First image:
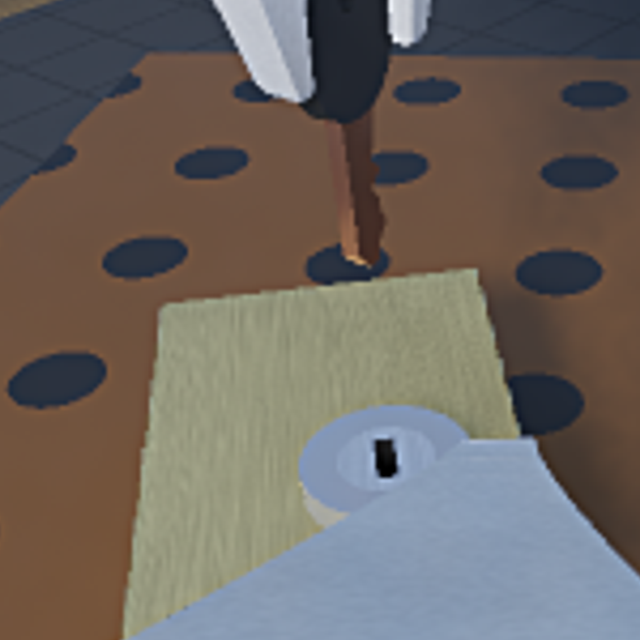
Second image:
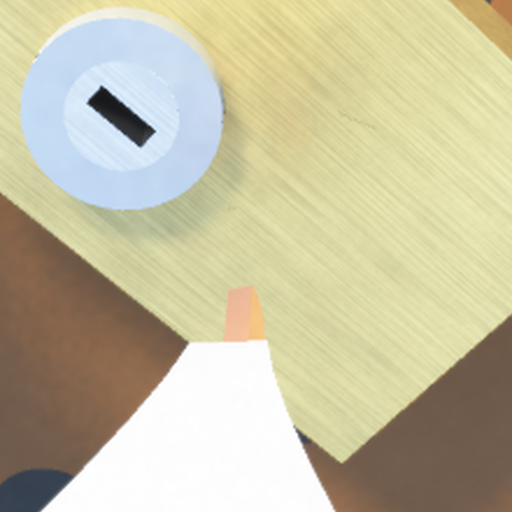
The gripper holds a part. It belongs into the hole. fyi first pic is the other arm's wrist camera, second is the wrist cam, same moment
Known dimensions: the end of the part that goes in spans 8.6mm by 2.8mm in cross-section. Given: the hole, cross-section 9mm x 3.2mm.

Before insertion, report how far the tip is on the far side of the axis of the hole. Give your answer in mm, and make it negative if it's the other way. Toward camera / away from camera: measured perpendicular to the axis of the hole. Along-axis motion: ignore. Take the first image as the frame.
23.5

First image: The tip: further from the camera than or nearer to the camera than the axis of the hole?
Further

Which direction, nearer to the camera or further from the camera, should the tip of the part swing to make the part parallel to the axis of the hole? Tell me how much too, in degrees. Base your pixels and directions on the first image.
0 deg

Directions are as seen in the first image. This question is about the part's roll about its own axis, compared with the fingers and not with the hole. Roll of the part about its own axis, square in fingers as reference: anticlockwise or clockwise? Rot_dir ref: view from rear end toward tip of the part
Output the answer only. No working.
Anticlockwise
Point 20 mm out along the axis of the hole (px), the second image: (102,176)
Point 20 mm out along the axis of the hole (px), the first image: (370,345)
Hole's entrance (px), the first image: (385,458)
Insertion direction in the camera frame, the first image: [0.04, 0.77, 0.64]
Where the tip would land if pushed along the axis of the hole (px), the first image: (382,366)
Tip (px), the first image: (368,260)
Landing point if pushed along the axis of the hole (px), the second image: (252,238)

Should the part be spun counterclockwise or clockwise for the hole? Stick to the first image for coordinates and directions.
Counterclockwise
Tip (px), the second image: (249,307)
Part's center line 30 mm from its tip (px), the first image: (344,68)
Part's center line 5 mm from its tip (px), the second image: (248,328)
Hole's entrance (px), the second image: (121,117)
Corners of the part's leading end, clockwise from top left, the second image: (235,300), (258,296), (263,315), (240,319)
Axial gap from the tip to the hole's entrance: 19.7 mm

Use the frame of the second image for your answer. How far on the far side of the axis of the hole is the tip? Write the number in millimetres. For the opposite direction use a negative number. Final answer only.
13.7

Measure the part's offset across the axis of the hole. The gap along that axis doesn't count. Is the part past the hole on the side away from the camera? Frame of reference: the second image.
Yes
